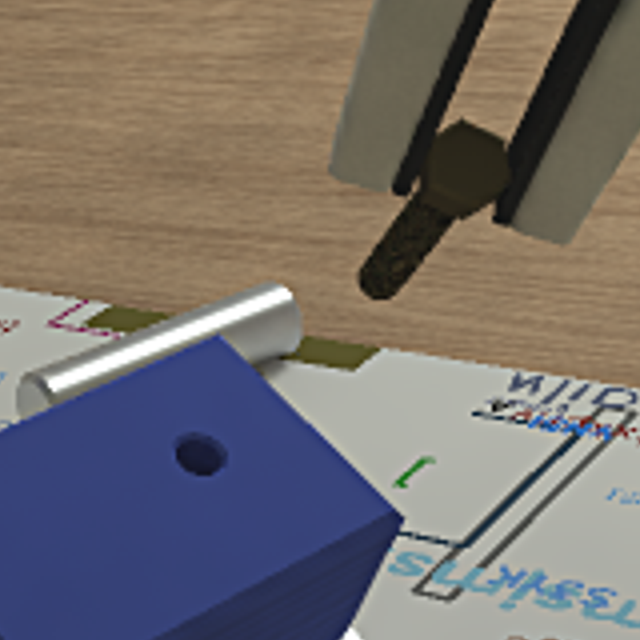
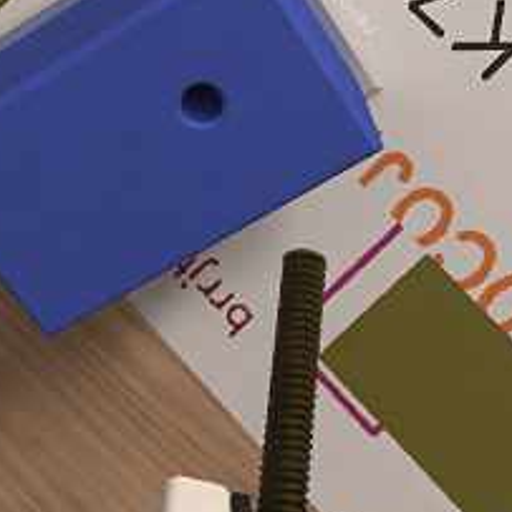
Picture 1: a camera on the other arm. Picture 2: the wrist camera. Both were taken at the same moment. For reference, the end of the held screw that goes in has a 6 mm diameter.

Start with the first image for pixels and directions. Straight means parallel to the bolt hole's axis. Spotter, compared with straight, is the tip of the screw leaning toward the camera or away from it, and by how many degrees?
Away from the camera, 30°

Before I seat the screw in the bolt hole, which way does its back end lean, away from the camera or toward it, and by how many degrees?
Toward the camera, by 30 degrees.

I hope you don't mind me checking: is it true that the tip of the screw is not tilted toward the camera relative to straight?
Yes

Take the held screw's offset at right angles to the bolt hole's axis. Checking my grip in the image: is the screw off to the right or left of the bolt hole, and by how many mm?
Right, 13.7 mm

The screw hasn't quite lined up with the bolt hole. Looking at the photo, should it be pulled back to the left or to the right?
It should be pulled back to the left.
